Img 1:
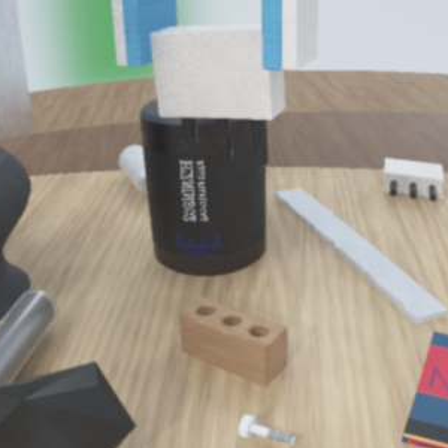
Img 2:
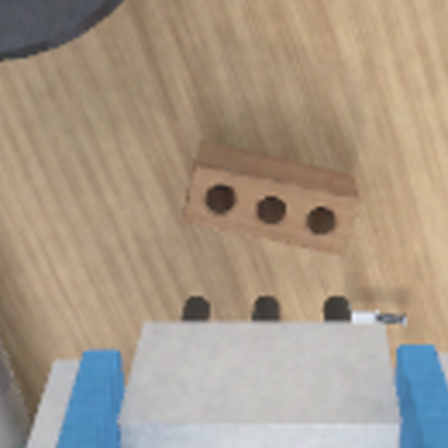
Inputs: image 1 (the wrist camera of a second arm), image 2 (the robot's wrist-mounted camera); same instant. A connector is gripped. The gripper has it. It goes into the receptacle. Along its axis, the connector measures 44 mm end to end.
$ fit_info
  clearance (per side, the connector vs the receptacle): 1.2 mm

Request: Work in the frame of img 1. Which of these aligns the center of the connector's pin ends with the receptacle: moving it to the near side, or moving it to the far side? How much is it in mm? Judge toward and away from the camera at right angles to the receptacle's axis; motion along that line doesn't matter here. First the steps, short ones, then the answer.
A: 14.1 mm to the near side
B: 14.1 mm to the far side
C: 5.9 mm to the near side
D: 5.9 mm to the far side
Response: Img 1: tip at (226, 160), receptacle at (231, 319)
Img 2: tip at (266, 307), receptacle at (271, 211)
Let g be the gap along the axis, d the offset away from img 1's camera, and s the offset to the right in img 1
s ≈ 0.4 mm
In img 1 it looks 51.5 mm out along the axis: 0.82 g + 0.57 d = 51.5
In img 2 it looks 16.5 mm out along the axis: 0.37 g - 0.87 d - 0.33 s = 16.5
Solving: g = 58.7 mm, d = 5.9 mm
Final answer: C

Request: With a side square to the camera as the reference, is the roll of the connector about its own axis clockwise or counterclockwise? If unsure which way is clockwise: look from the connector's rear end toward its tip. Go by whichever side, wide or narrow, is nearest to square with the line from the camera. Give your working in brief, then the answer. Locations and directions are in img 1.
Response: Across its tip, its midline runs from (186, 158) to (267, 163)
Square to the camera, that would run from (182, 164) to (269, 156)
So it's rolled about 24° clockwise
Final answer: clockwise

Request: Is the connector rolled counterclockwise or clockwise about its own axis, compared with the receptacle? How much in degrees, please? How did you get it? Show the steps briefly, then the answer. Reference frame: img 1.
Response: Across its tip, its midline runs from (186, 158) to (267, 163)
Matched to the receptacle, that would run from (192, 154) to (262, 166)
So it's rolled about 14° counterclockwise
Final answer: counterclockwise, 14°

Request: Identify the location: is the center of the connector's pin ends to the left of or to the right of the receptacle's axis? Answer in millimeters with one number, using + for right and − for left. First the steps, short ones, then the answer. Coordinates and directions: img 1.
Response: Tip at (226, 160), receptacle at (231, 319)
Gap along the axis ≈ 58.8 mm
Pushed straight in, it lands at (232, 310)
Its miss has a component of 1.1 px right
Scale that way ≈ 2.72 px/mm
Offset = 1.1 / 2.72 = 0.4 mm
Final answer: 0.4

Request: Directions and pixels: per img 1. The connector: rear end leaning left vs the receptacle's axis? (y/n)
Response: yes

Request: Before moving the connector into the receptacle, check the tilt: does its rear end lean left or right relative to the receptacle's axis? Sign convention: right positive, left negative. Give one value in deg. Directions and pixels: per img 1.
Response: -2
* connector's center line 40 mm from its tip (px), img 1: (215, 38)
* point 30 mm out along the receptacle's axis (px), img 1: (228, 246)
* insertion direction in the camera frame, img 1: [0.01, 0.78, 0.63]
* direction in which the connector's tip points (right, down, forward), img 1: [0.05, 0.78, 0.63]
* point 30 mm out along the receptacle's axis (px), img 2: (274, 265)
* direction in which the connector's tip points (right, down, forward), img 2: [-0.02, -0.55, 0.83]
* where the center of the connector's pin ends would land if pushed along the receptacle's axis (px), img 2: (262, 189)

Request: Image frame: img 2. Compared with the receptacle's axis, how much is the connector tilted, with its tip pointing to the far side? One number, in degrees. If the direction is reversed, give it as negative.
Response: -1
